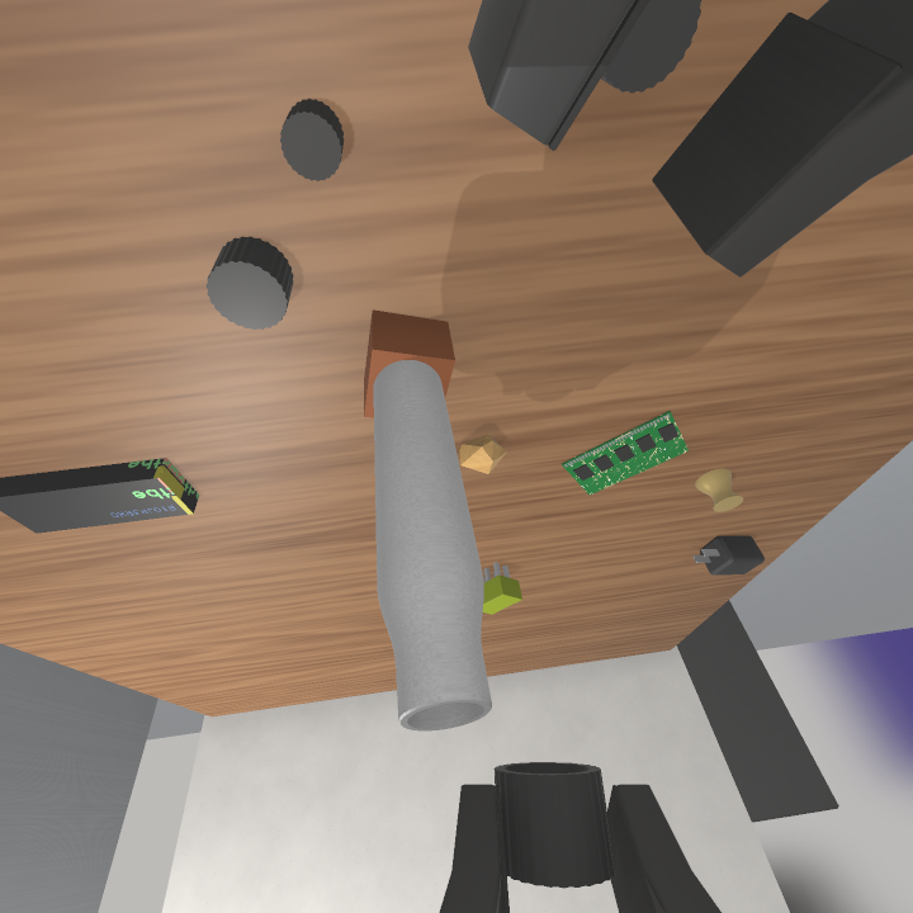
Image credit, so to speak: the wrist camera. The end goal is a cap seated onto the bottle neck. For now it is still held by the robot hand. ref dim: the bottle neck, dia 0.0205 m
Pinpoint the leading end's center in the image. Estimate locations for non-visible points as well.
(546, 768)
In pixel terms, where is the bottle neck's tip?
(446, 716)
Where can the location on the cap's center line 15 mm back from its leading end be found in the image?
(554, 847)
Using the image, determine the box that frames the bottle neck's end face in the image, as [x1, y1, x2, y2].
[400, 699, 490, 730]
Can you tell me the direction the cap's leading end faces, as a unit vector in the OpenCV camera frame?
[-0.01, -0.87, 0.50]
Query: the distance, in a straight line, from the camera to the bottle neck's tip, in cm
10.9 cm
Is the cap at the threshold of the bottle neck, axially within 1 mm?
no
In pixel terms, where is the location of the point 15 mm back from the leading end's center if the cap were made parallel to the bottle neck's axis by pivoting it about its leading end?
(566, 848)
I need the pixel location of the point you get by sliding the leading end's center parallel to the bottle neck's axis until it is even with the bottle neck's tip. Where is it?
(537, 730)
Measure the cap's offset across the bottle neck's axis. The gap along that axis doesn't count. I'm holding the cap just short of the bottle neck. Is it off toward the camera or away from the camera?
It's off away from the camera.
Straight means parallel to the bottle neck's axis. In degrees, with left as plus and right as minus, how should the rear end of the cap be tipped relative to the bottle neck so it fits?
-9°
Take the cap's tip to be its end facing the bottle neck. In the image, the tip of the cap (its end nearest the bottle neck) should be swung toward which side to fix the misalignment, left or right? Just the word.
left
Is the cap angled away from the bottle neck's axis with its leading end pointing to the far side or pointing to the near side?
near side
